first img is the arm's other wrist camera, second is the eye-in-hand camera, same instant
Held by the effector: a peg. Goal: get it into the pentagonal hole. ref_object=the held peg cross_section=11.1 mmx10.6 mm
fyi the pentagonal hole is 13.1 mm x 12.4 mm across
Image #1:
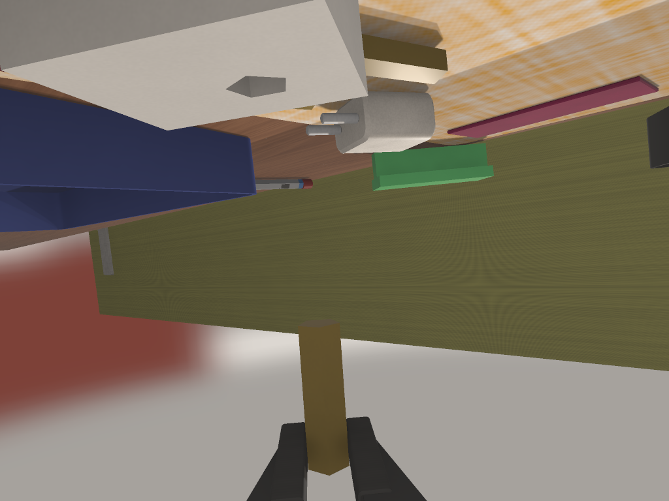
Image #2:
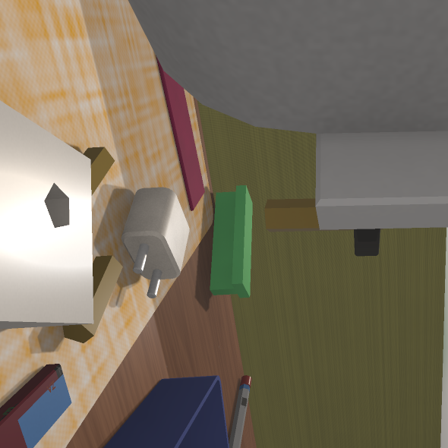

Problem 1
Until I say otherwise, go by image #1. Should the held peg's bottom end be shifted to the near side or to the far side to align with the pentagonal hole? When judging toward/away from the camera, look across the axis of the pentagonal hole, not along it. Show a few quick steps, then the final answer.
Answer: Image #1: tip at (318, 323), pentagonal hole at (259, 86)
Image #2: tip at (267, 216), pentagonal hole at (58, 207)
Let g be the gap along the axis, d the offset away from image #1's camera, and s the offset to the right in image #1
s ≈ 7.6 mm
In image #1 it looks 60.5 mm out along the axis: 0.95 g + 0.32 d - 0.01 s = 60.5
In image #2 it looks 7.1 mm across the axis (down is positive): 0.54 d - 0.84 s = 7.1
Solving: g = 55.4 mm, d = 25.0 mm
Answer: near side
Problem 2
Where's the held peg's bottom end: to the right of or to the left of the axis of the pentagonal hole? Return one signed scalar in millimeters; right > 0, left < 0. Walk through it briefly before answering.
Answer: Tip at (318, 323), pentagonal hole at (259, 86)
Gap along the axis ≈ 55.5 mm
Pushed straight in, it lands at (295, 117)
Its miss has a component of 32.4 px right
Scale that way ≈ 4.26 px/mm
Offset = 32.4 / 4.26 = 7.6 mm
Answer: 7.6
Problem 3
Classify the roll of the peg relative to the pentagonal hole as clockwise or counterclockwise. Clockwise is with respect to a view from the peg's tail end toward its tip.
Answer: clockwise
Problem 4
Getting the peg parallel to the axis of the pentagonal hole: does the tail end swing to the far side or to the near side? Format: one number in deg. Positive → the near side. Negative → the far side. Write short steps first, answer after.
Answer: If it were straight, the peg would be seen about 101° from end-on
It's seen about 101° from end-on
Its tail end leans 101 - 101 = 0°
Answer: 0
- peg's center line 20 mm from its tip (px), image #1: (323, 395)
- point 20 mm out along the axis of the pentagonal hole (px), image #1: (270, 183)
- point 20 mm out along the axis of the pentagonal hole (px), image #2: (128, 203)
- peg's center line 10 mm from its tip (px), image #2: (297, 216)
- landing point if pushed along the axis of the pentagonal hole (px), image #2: (103, 225)
